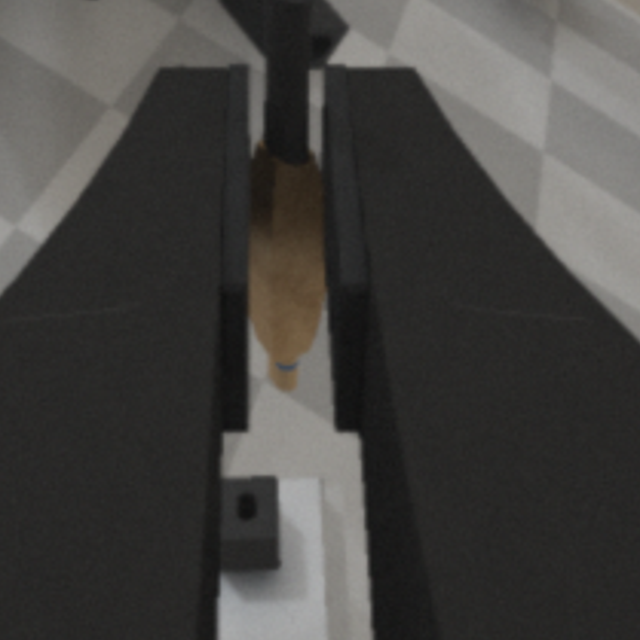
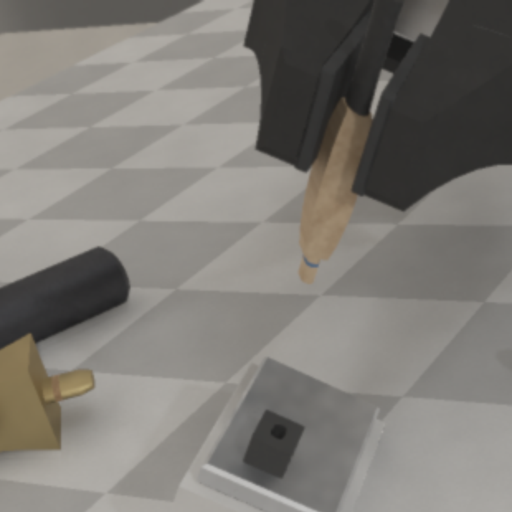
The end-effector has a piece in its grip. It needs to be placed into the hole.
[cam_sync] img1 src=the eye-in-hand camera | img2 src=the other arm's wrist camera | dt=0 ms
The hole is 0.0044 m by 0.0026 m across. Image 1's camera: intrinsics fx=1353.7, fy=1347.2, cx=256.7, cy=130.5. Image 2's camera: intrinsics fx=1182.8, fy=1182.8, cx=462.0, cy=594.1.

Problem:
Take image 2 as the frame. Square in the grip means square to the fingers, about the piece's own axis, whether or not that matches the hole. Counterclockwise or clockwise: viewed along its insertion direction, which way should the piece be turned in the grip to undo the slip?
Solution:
It should be turned clockwise in the grip.
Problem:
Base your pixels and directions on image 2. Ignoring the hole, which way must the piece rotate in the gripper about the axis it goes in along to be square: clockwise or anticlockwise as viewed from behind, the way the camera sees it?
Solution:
clockwise
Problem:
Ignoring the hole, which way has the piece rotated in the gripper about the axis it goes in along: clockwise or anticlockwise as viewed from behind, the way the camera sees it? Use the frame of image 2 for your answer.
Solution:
anticlockwise
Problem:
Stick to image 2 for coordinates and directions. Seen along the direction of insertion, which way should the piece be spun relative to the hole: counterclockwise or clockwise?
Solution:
It should be spun clockwise.
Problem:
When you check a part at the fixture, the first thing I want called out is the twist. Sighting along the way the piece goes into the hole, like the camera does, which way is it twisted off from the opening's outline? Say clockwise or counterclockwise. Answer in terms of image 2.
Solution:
counterclockwise
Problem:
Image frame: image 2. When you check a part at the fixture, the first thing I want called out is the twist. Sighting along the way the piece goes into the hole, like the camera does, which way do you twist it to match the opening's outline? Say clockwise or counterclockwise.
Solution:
clockwise
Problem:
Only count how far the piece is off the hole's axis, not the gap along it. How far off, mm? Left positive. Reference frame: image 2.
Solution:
5.1 mm
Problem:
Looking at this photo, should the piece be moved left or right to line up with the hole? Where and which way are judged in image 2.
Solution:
It should be moved right.
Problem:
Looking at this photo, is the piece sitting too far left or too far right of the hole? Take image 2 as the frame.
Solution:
It's sitting too far left.
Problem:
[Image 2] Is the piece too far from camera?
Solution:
Yes
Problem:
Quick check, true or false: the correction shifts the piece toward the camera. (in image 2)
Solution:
True
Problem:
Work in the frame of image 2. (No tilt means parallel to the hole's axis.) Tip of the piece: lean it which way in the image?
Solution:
Left
